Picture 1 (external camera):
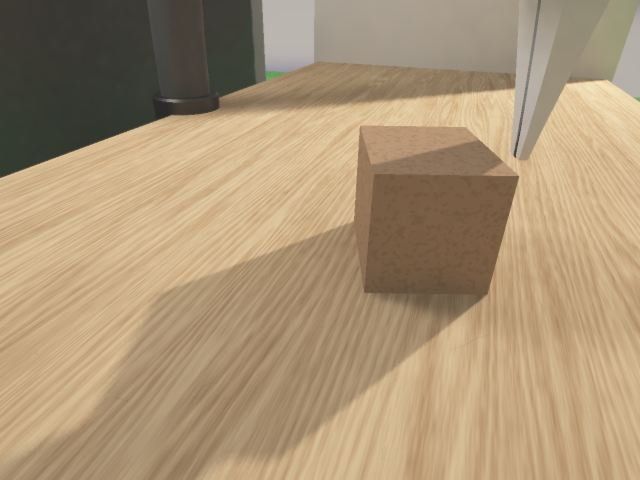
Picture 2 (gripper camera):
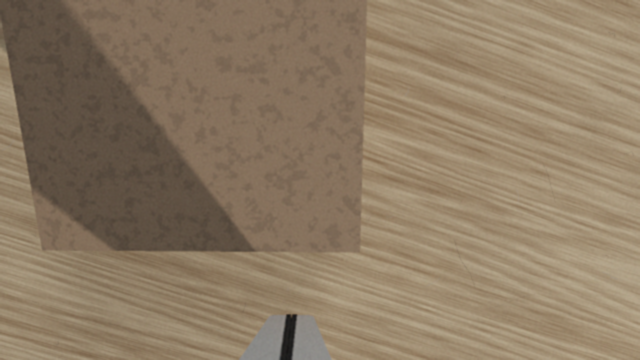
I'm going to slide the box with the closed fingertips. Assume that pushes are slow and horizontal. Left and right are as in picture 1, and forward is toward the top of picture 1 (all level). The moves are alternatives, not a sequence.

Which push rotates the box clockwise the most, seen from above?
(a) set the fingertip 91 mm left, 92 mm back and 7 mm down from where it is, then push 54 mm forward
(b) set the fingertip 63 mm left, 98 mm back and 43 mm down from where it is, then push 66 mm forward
(a)

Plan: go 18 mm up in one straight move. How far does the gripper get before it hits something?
All the way

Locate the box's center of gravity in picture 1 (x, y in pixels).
(418, 203)
